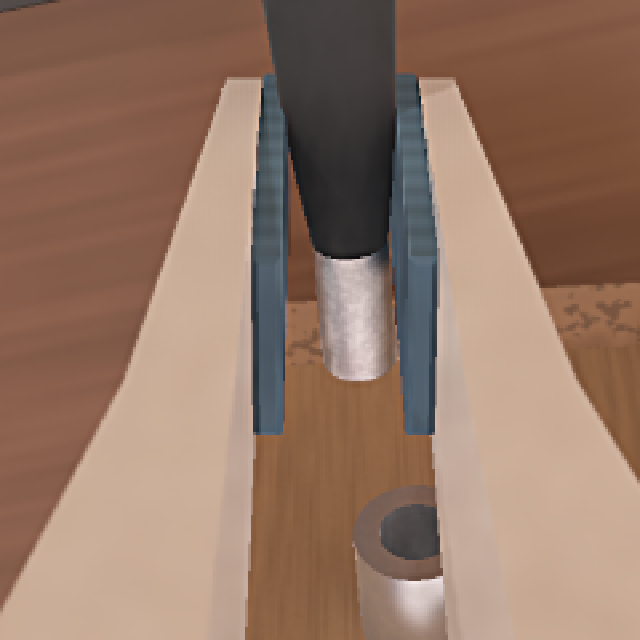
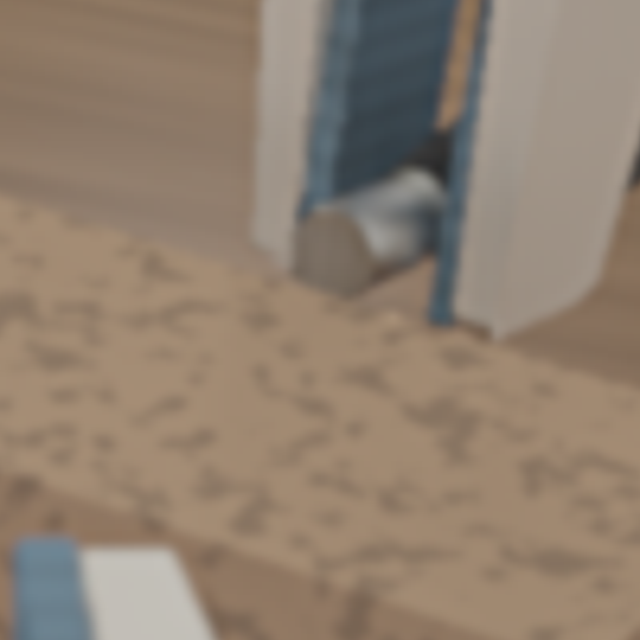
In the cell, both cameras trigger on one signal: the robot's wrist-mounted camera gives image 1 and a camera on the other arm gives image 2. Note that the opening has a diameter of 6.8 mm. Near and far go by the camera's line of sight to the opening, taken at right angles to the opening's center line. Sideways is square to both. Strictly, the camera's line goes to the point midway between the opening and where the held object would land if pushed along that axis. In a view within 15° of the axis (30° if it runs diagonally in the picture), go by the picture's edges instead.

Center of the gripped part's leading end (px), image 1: x=360, y=359
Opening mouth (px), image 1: x=415, y=531
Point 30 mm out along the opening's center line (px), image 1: x=395, y=263
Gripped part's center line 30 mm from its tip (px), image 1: x=333, y=45
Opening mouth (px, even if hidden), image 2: x=241, y=361
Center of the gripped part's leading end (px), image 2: x=332, y=255
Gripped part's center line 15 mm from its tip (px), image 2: x=427, y=207
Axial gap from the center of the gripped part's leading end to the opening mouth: 19.7 mm
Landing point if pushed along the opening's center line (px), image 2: x=189, y=351
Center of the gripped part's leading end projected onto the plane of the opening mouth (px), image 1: x=375, y=530

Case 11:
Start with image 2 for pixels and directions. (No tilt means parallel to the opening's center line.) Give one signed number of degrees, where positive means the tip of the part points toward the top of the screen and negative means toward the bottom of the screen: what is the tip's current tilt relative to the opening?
4

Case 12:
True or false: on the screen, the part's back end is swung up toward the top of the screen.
False

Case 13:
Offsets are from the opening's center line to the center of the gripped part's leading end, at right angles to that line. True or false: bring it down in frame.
True

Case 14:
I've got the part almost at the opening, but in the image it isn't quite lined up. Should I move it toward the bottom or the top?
bottom

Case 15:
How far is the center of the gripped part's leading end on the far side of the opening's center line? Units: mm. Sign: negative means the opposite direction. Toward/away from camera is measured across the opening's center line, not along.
2.9

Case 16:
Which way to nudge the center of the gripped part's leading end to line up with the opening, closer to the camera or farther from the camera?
Closer

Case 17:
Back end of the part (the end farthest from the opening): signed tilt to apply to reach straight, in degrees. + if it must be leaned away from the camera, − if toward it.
-4°

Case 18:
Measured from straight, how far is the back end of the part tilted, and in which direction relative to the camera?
4°, away from the camera
